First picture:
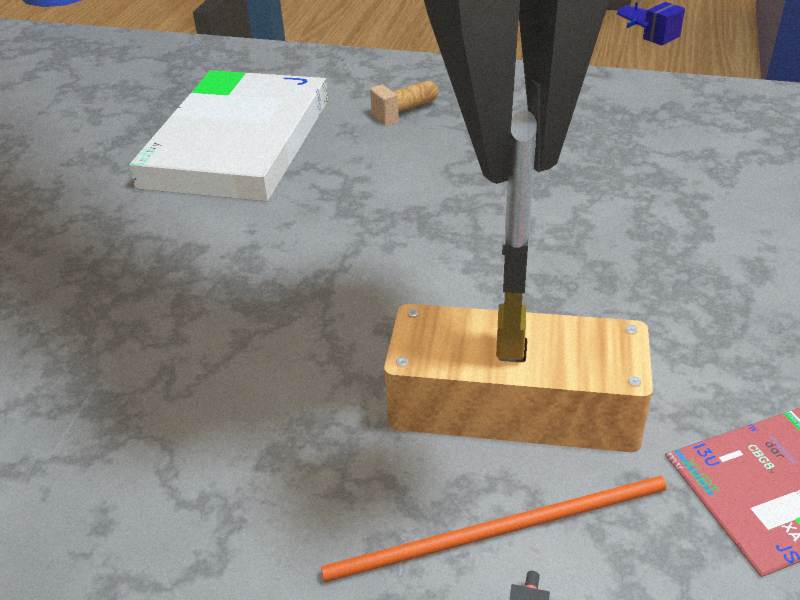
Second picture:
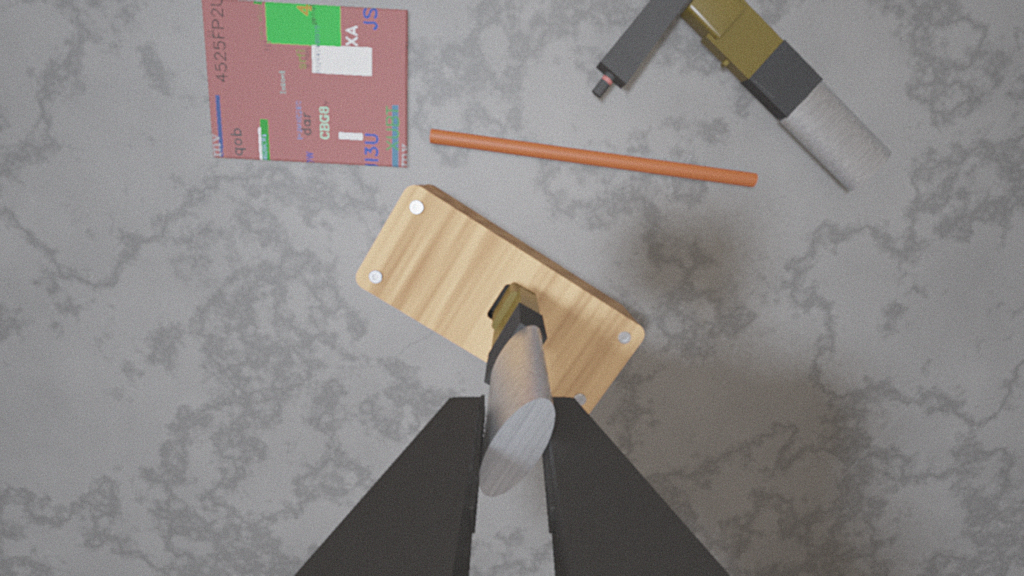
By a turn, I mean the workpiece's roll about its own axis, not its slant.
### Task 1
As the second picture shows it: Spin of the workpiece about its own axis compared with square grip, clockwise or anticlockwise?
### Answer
clockwise
